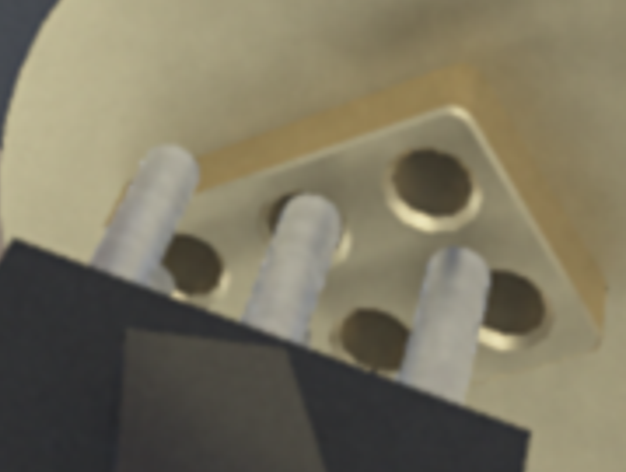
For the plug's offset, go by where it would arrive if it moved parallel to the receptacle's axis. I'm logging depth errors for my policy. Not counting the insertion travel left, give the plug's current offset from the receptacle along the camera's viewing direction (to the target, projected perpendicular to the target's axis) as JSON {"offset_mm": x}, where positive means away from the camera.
{"offset_mm": -2}

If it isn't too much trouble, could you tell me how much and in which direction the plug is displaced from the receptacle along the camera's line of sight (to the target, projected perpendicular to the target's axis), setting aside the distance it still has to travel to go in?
2 mm toward the camera

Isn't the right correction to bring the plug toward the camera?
No

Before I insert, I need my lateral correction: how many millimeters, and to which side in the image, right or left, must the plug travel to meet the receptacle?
3 mm, right

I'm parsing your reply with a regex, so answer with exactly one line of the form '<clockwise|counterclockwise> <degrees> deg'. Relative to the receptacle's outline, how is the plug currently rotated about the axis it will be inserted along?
clockwise 42 deg

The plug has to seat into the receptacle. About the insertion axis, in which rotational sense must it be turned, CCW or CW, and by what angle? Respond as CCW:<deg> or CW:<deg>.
CCW:42
